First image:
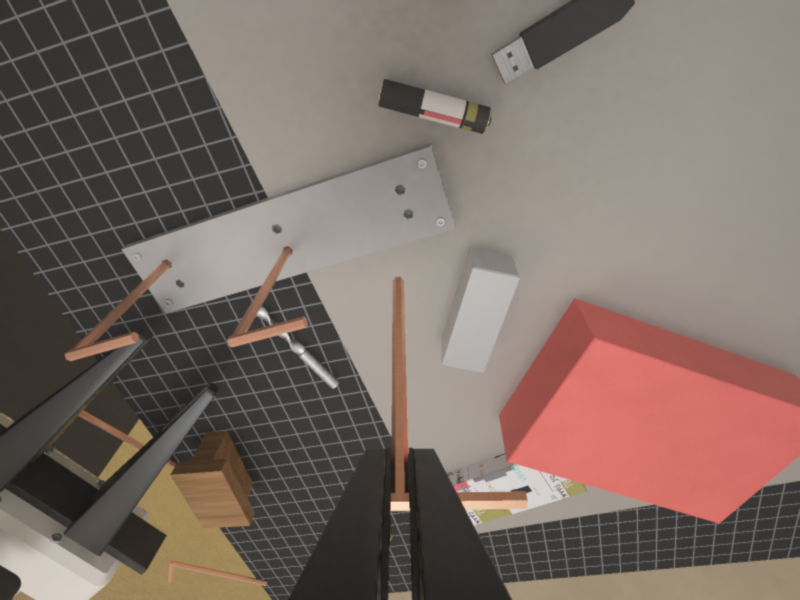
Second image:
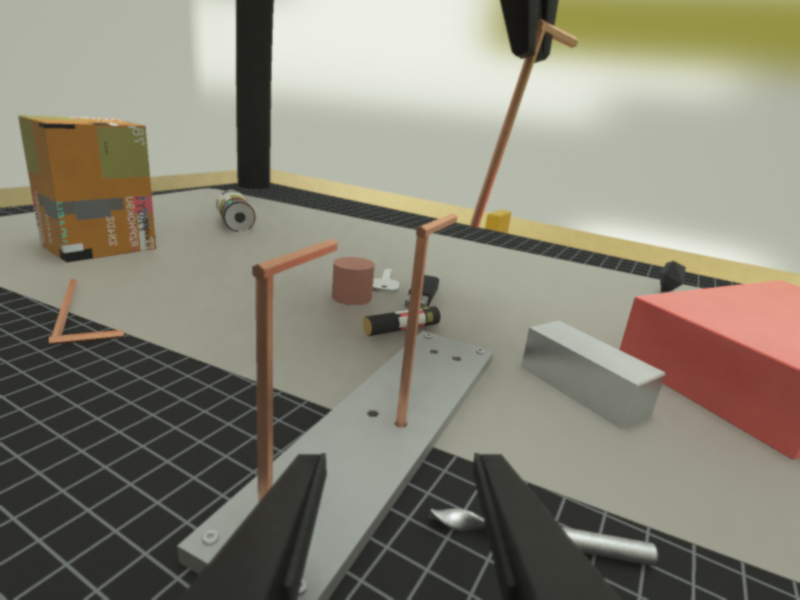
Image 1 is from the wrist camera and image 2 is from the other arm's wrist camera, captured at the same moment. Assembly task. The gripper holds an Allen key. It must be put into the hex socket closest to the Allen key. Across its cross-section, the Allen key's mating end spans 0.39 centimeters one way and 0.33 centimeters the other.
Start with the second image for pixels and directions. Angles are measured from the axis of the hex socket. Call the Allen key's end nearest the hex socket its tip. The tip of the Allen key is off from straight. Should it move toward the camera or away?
toward
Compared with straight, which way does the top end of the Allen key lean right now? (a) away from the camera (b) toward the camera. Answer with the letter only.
b
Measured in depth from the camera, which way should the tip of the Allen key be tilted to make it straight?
Toward the camera
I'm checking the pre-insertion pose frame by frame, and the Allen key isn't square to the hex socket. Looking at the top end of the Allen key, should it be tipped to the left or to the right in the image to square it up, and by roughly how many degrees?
To the left, about 9°
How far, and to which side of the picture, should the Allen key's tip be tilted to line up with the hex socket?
9° to the right
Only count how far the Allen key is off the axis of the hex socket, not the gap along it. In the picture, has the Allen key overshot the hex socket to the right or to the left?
It has overshot to the left.
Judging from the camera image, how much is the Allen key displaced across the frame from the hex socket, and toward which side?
1 mm toward the left
